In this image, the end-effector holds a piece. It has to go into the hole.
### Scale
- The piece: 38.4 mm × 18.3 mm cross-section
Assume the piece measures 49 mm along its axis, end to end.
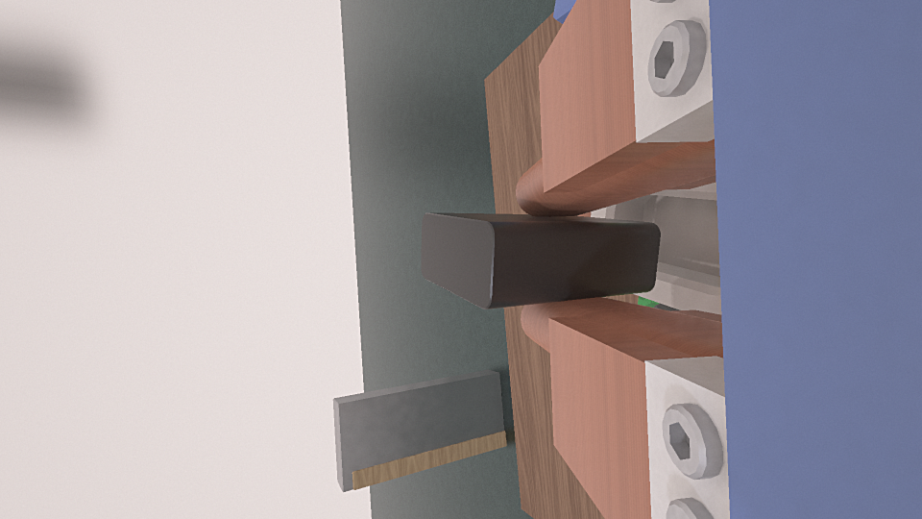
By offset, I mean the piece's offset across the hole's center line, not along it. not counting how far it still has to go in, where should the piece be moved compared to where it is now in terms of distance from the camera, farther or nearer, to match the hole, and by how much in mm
nearer, 8.4 mm
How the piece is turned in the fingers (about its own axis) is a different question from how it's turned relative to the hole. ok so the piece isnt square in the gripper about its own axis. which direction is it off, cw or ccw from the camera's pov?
cw
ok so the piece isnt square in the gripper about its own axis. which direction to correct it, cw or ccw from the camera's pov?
ccw
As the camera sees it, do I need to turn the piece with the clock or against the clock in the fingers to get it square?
against
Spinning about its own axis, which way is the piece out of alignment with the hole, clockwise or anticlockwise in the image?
It's out anticlockwise.
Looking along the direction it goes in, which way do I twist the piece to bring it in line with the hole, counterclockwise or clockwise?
Twist it 3° clockwise.
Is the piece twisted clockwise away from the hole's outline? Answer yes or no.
No
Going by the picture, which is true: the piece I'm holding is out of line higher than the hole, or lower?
lower
